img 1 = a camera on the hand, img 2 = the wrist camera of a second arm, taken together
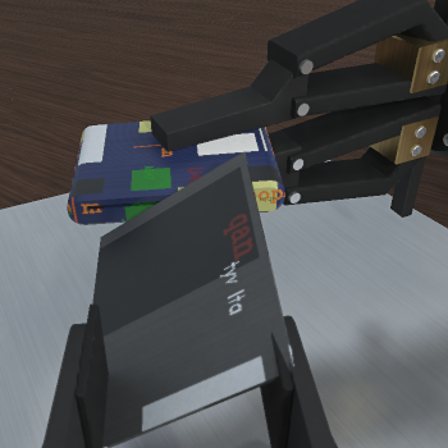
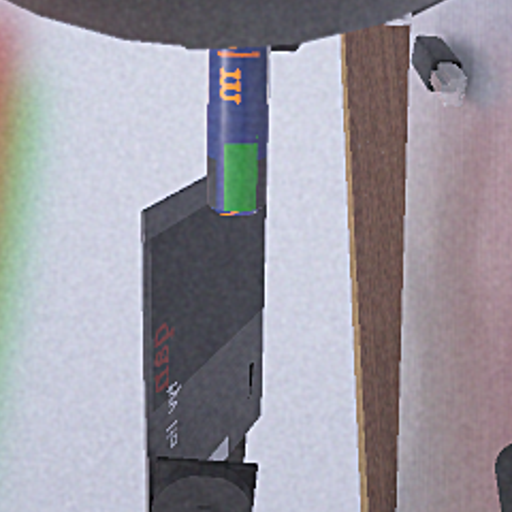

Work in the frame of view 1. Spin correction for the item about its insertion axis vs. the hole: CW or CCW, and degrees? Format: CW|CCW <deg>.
CW 30
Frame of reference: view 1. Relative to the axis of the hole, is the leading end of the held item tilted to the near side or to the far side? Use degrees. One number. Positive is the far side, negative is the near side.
0
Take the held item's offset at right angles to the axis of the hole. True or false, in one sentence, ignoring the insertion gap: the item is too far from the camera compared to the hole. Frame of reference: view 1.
False, it is not too far from the camera.
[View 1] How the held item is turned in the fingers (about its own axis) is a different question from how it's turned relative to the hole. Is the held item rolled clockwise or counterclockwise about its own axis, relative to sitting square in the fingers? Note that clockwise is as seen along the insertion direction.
Counterclockwise
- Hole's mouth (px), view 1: (169, 201)
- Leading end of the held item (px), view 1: (168, 197)
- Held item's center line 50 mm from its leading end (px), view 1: (171, 303)
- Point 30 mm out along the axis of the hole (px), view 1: (171, 258)
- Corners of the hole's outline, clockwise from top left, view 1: (90, 206), (250, 194), (250, 197), (91, 209)
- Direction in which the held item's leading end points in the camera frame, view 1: [0.02, -0.67, 0.74]
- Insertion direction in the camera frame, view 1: [0.02, -0.67, 0.74]
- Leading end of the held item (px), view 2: (212, 172)
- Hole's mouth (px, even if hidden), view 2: (232, 154)
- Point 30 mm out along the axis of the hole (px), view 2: (230, 267)
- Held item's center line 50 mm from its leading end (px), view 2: (211, 355)
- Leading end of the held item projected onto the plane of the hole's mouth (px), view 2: (212, 153)
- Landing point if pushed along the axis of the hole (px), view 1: (168, 189)
